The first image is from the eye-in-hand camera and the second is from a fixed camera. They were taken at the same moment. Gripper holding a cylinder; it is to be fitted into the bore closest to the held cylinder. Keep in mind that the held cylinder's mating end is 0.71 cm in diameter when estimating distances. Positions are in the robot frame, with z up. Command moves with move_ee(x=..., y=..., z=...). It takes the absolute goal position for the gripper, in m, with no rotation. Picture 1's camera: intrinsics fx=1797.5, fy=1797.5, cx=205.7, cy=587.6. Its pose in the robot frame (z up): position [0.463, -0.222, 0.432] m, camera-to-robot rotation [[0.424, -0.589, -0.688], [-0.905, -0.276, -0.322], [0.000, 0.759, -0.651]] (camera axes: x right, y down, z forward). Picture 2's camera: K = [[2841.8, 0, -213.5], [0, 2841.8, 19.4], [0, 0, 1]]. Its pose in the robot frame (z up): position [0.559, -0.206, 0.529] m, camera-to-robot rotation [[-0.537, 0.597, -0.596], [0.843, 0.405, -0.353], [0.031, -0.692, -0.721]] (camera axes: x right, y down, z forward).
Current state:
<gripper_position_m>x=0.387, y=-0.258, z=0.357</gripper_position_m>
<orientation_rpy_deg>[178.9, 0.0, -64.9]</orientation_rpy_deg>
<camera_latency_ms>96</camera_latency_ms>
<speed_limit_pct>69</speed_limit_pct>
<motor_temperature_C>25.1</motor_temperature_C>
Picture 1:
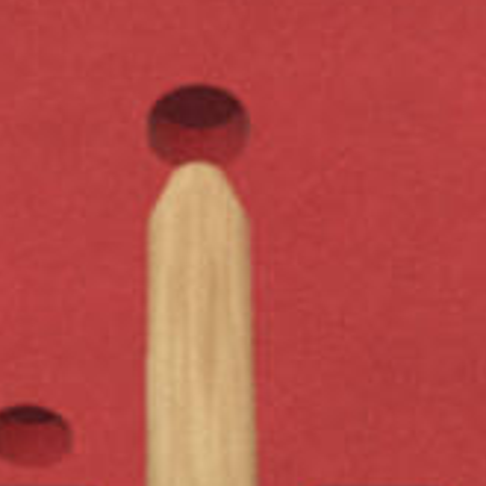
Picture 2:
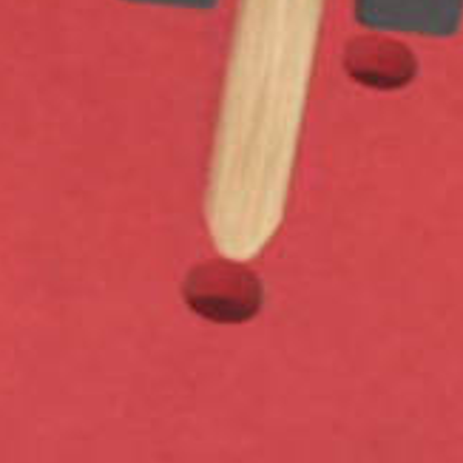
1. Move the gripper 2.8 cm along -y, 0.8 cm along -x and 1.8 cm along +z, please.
move_ee(x=0.379, y=-0.286, z=0.375)
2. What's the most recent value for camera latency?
96 ms
